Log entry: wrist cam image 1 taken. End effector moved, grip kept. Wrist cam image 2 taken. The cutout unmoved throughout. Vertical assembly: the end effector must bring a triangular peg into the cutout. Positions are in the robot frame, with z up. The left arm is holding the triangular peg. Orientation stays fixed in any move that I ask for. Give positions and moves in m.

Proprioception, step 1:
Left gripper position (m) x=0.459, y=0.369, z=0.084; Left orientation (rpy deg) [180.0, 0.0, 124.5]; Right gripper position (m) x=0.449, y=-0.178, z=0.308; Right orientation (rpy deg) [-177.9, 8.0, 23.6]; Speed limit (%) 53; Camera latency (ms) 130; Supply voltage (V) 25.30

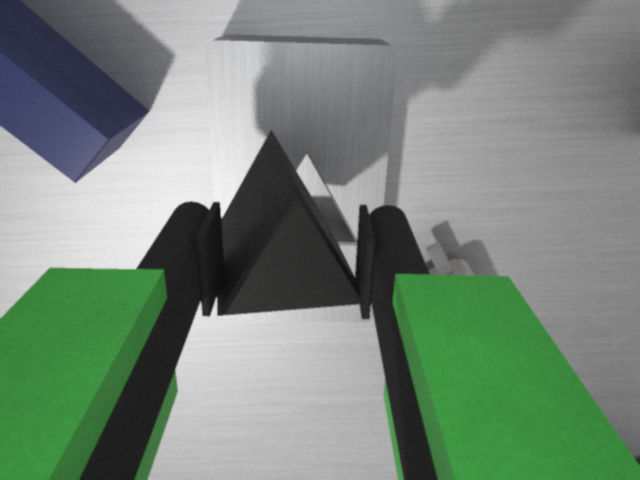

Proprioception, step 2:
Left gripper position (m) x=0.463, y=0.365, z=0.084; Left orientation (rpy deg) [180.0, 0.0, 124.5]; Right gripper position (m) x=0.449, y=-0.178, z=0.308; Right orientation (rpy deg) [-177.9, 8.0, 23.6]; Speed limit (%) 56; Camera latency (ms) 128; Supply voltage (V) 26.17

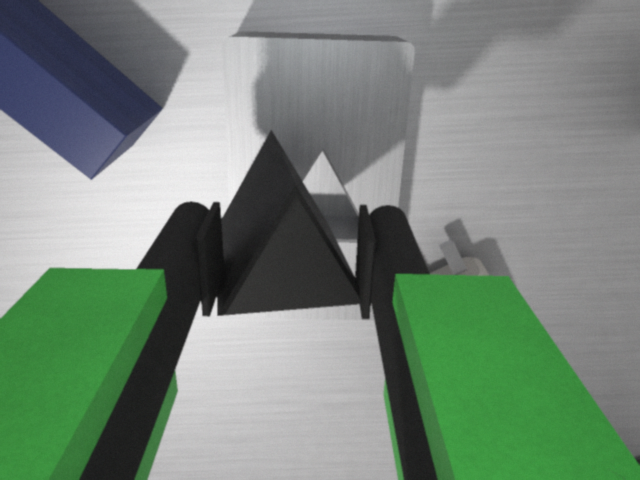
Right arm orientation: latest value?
[-177.9, 8.0, 23.6]

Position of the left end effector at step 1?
x=0.459, y=0.369, z=0.084

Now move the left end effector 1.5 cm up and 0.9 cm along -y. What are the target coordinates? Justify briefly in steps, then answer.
Now at x=0.463, y=0.365, z=0.084
Move by x=0.000, y=-0.009, z=0.015
x: 0.463 + 0.000 = 0.463
y: 0.365 - 0.009 = 0.356
z: 0.084 + 0.015 = 0.099
=> x=0.463, y=0.356, z=0.099
